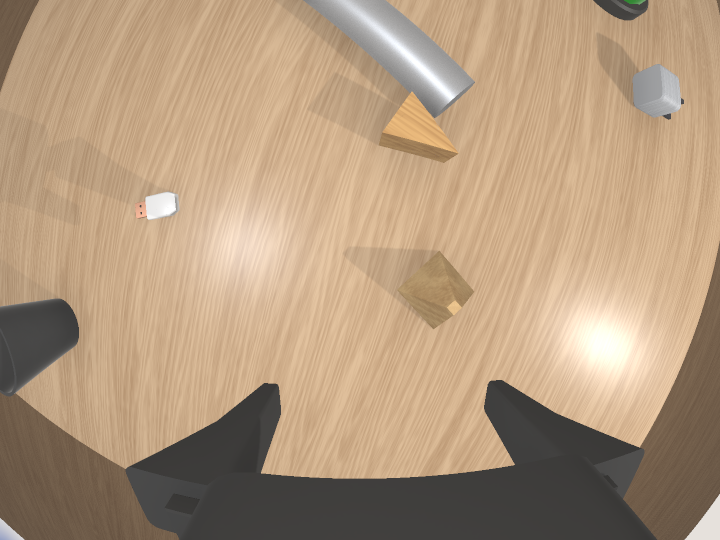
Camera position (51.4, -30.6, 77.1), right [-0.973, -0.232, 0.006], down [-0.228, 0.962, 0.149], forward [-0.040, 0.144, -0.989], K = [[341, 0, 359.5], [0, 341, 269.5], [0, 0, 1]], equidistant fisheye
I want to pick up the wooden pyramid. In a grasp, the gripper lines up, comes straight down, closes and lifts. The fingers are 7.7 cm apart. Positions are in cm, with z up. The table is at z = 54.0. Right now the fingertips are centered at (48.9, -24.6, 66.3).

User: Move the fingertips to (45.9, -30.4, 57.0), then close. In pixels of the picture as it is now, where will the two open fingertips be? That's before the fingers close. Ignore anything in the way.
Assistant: (381, 243) and (502, 245)

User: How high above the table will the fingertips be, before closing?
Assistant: 3.0 cm

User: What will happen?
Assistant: The fingers miss it, and close on air.

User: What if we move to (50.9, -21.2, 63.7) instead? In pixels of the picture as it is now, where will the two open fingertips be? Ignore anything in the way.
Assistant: (242, 418) and (404, 423)

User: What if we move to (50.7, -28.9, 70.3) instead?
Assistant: (198, 303) and (537, 303)

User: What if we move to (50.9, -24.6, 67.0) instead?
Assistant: (224, 393) and (443, 398)

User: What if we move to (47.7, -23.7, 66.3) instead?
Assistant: (307, 424) and (503, 417)
